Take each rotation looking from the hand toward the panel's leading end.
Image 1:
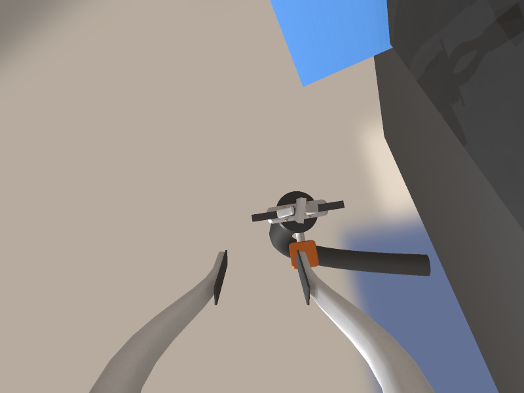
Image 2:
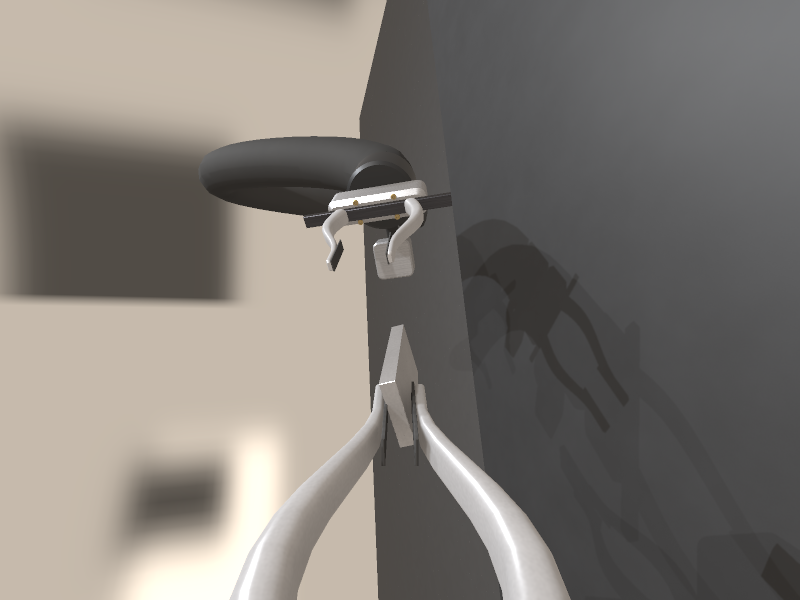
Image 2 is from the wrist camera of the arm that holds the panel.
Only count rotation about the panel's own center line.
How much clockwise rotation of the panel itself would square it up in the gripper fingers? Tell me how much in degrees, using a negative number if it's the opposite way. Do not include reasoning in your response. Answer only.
16.1
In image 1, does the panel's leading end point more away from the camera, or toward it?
Toward
